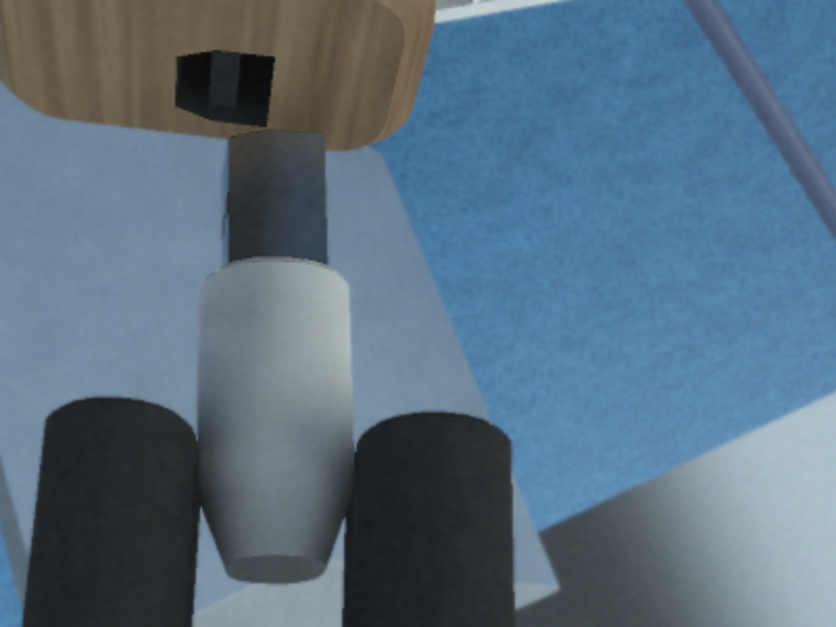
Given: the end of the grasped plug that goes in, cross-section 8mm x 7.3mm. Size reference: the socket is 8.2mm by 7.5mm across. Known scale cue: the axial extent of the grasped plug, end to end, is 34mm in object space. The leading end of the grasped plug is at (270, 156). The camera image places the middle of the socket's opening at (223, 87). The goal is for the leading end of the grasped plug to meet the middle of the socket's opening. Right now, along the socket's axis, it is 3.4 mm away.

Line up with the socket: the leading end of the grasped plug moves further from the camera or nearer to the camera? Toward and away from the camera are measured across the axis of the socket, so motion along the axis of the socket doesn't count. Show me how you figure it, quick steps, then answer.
Tip at (270, 156), socket at (223, 87)
Gap along the axis ≈ 3.4 mm
Pushed straight in, it lands at (274, 123)
Its miss has a component of 28.5 px further from the camera
Scale that way ≈ 8.42 px/mm
Offset = 28.5 / 8.42 = 3.4 mm
So: nearer
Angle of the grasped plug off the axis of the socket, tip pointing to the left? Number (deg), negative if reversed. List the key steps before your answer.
Tip at (270, 156)
30 mm back along its center line: (275, 516)
If it were straight, that would be at (230, 497)
The difference has a component of 48.8 px to the right
At about 14.03 px/mm, that's 48.8 / 14.03 = 3.5 mm
Its rear end leans asin(3.5 / 30) = 7° that way, so its tip points to the left
So: 7
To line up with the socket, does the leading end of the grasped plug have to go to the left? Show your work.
Tip at (270, 156), socket at (223, 87)
Gap along the axis ≈ 3.4 mm
Pushed straight in, it lands at (274, 123)
Its miss has a component of 55.6 px to the right
Scale that way ≈ 12.61 px/mm
Offset = 55.6 / 12.61 = 4.4 mm
So: yes
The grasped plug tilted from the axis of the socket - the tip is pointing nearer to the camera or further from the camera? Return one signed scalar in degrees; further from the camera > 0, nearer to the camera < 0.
-6
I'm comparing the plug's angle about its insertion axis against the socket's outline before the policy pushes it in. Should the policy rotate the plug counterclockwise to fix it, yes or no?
Yes.
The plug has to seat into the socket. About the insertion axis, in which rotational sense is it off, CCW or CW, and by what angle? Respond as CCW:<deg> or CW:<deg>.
CW:3
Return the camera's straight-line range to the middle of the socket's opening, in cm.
11.5 cm
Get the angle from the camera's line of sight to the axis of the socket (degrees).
49
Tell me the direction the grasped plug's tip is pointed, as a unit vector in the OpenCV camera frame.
[0.00, -0.94, 0.33]
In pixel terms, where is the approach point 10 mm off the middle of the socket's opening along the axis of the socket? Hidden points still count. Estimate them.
(208, 191)
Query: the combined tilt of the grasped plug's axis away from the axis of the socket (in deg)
9
